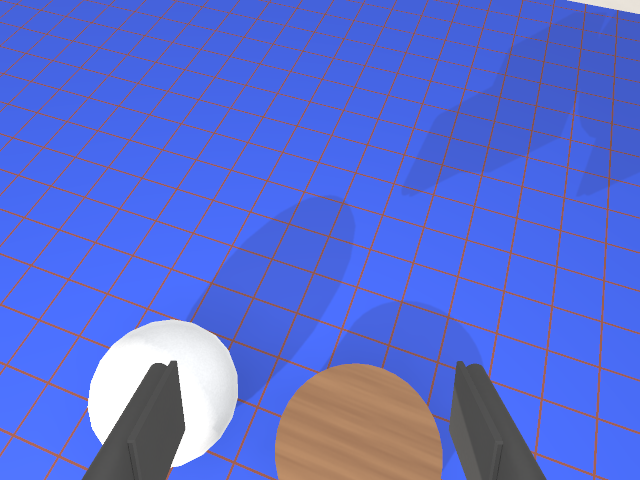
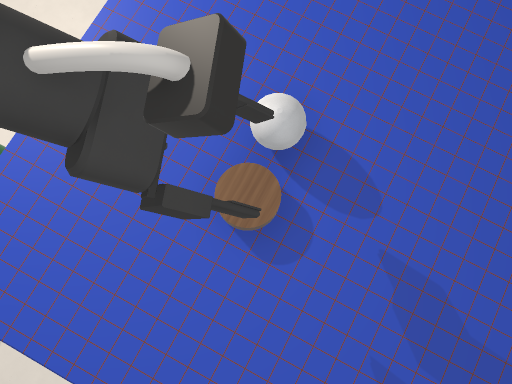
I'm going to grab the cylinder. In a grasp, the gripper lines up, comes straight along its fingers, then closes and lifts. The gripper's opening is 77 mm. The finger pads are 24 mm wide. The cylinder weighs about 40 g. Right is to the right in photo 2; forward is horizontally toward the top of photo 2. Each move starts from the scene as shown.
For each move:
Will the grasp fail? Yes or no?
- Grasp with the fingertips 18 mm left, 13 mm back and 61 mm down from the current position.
No
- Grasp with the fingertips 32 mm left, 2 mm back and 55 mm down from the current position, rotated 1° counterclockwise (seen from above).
Yes
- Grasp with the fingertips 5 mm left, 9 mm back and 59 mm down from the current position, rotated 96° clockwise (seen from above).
No
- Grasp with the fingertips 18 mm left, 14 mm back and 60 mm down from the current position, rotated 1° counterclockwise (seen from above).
No
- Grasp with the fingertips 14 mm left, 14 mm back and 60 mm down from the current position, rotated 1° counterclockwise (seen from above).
No
